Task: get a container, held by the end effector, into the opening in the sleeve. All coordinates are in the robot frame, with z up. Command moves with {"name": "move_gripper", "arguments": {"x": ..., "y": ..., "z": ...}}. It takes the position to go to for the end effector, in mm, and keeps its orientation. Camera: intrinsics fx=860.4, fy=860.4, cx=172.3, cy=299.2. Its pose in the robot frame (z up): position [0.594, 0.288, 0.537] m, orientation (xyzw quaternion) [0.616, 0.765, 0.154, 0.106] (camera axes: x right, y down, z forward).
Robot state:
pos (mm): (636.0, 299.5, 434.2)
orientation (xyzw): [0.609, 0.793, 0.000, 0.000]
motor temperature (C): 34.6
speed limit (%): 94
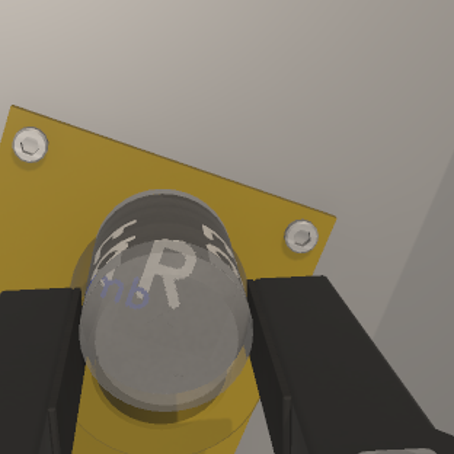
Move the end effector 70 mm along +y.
{"name": "move_gripper", "arguments": {"x": 636.0, "y": 369.5, "z": 434.2}}
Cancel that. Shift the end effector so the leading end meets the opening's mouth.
{"name": "move_gripper", "arguments": {"x": 656.7, "y": 303.9, "z": 431.9}}
